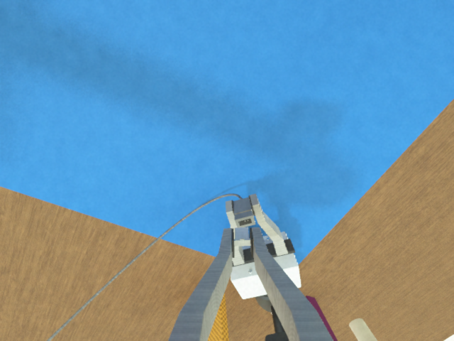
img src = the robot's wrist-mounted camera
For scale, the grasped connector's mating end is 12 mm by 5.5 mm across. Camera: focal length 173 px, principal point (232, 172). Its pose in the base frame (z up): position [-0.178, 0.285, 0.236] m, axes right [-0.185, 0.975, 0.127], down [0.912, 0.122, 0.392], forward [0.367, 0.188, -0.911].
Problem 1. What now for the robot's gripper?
Tilt the grasped connector's back end 4 degrees away from the viewer, pivoting on its leading end. Roll it 12 degrees anticlockwise, as seen from its back end. Move the grasped connector 4 mm to the right and 2 mm away from the viewer. Then push it straight in.
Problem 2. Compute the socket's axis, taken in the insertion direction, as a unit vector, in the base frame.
[-0.04, 0.09, -0.99]
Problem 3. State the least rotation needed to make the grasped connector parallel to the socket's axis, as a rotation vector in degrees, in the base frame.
[-3, 3, 0]
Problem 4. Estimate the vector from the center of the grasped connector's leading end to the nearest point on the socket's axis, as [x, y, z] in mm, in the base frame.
[0.3, 4.5, 0.4]
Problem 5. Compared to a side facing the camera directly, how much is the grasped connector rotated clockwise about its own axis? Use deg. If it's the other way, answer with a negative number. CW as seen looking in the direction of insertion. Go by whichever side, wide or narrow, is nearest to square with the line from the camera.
-1
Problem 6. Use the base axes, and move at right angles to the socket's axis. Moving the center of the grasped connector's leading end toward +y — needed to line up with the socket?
Yes
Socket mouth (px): (245, 222)
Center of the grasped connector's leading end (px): (241, 229)
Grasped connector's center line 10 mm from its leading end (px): (241, 237)
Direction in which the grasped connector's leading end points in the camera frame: [0.01, -0.36, 0.93]
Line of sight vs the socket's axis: 41 degrees
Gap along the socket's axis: 11 mm
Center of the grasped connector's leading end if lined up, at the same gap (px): (246, 230)
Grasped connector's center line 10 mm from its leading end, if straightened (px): (242, 238)
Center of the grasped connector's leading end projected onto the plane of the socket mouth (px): (240, 221)
